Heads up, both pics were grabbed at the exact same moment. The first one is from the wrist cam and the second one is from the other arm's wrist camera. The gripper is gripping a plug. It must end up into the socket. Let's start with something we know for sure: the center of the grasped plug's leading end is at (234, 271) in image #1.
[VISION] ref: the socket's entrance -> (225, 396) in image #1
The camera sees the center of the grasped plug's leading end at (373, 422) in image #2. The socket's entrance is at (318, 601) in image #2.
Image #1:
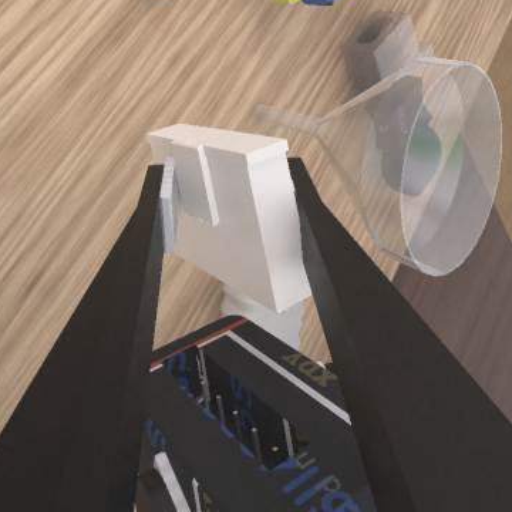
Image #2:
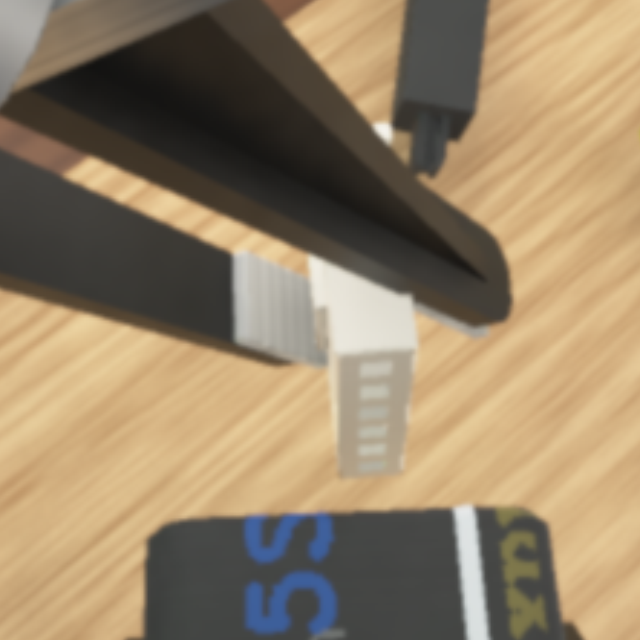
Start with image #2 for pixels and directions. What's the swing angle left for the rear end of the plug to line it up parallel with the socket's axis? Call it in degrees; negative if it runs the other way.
-3
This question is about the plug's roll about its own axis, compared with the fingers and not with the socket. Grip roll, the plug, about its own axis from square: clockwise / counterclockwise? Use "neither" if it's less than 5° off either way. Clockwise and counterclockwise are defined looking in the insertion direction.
Counterclockwise
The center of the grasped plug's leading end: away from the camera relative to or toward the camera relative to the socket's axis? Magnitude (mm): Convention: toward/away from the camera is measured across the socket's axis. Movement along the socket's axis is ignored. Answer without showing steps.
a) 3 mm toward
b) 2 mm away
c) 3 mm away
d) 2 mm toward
b
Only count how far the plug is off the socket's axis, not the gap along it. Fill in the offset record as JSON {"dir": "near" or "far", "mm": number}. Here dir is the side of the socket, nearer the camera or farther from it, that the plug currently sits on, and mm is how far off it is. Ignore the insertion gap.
{"dir": "far", "mm": 2}
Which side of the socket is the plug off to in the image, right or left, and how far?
Right, 7 mm
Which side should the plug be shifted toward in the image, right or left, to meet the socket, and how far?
Left, 7 mm
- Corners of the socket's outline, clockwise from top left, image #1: (159, 361), (194, 344), (312, 442), (269, 471)
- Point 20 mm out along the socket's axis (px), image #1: (208, 291)
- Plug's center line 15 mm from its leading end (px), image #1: (219, 198)
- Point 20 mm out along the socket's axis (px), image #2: (311, 428)
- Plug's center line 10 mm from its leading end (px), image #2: (364, 346)
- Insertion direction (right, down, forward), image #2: [0.02, 0.88, -0.47]
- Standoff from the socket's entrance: 21 mm
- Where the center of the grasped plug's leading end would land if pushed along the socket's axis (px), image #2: (385, 601)
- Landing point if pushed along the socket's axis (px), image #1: (251, 376)
